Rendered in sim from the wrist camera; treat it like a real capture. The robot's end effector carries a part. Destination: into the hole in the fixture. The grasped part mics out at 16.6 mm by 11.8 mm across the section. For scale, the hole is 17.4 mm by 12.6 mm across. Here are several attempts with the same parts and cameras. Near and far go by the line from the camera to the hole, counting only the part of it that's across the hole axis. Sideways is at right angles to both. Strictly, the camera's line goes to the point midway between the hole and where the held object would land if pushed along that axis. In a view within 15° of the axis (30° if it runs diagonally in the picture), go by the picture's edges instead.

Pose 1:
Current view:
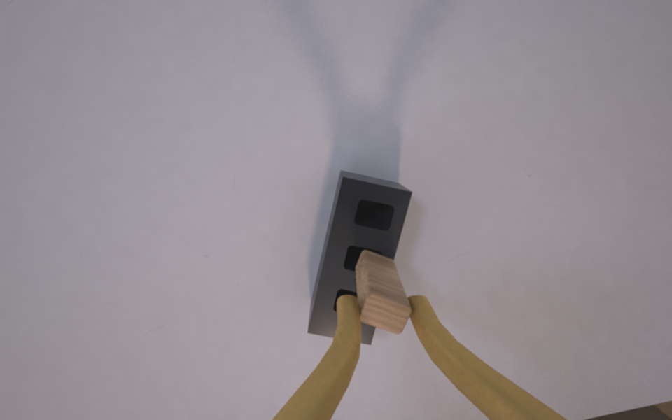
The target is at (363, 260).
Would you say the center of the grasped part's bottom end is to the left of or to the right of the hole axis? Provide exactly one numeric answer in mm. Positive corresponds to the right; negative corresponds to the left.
+4.7
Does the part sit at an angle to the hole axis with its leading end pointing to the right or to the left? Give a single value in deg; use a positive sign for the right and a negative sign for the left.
+3.0
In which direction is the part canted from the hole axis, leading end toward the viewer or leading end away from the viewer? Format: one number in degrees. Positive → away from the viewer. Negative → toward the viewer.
-0.1
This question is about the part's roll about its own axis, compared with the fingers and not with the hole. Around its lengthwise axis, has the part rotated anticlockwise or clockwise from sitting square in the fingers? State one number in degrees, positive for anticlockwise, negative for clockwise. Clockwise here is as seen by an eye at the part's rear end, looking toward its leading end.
-19.9
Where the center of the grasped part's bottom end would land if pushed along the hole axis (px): (374, 263)
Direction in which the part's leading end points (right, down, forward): [0.04, -0.23, 0.97]

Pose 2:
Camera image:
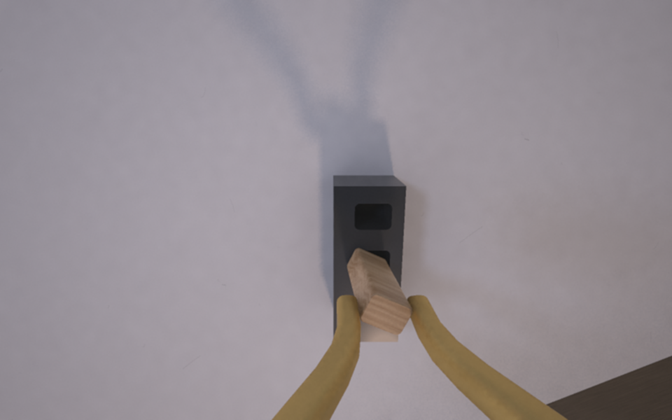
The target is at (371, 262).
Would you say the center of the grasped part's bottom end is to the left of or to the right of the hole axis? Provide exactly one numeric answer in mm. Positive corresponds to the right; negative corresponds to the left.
-2.7
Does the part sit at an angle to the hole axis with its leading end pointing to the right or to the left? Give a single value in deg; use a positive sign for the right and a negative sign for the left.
-3.3
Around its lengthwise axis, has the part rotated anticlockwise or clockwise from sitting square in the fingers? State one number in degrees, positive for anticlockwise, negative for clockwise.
-25.7
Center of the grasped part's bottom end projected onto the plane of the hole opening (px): (366, 262)
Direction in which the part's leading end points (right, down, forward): [-0.06, -0.25, 0.97]

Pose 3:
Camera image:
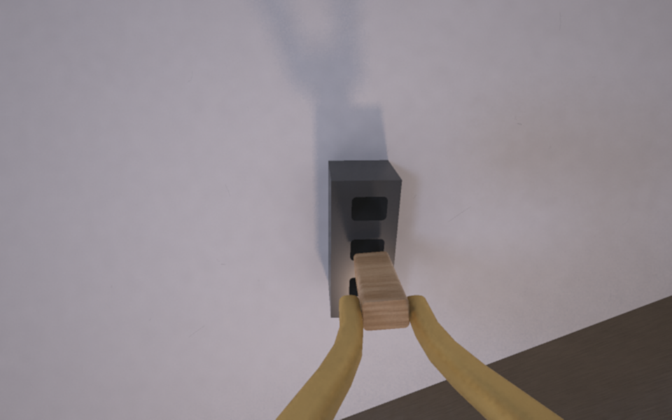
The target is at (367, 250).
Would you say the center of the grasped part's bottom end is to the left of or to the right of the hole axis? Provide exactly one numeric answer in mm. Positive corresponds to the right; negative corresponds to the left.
+0.2
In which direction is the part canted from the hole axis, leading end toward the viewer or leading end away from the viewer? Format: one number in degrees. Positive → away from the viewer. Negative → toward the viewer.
+10.7
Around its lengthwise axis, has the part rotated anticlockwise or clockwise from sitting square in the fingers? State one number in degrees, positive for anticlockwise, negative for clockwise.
+5.0
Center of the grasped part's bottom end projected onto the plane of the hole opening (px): (367, 250)
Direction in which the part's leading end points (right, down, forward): [0.00, -0.25, 0.97]

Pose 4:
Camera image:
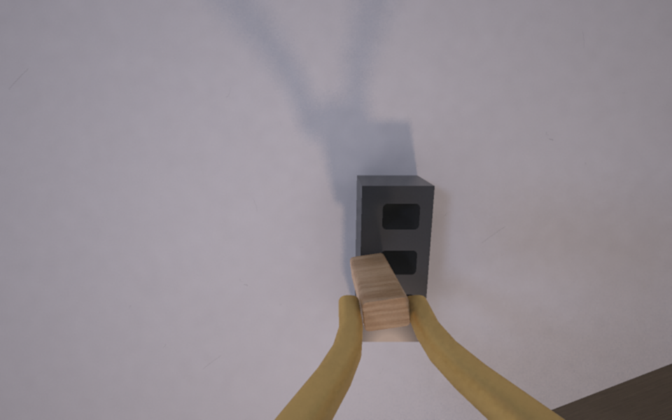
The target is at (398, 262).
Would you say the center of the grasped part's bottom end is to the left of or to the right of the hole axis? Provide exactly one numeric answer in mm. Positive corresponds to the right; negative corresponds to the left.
-14.5
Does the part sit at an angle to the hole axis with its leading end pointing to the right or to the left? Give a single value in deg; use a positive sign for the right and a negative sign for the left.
-3.0
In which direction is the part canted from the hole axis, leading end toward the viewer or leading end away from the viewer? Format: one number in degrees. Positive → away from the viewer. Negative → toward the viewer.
+1.1
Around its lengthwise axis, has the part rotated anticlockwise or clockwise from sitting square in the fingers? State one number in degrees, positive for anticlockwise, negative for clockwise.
+7.6
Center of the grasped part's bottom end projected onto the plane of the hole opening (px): (367, 265)
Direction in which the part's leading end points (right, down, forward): [-0.04, -0.21, 0.98]

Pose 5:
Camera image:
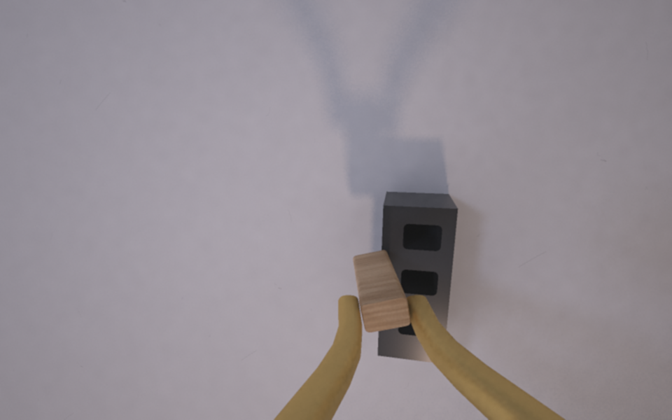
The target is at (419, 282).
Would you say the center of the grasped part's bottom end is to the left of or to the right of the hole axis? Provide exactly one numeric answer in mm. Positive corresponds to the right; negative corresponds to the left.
-22.9
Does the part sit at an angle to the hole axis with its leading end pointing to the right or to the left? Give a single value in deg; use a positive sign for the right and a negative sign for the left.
-11.3
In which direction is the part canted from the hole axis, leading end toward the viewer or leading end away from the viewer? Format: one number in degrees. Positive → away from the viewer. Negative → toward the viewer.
+0.5
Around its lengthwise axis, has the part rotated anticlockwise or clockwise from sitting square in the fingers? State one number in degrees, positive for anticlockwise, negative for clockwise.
+12.3
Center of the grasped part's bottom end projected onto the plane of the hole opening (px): (372, 260)
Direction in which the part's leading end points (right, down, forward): [0.00, -0.25, 0.97]
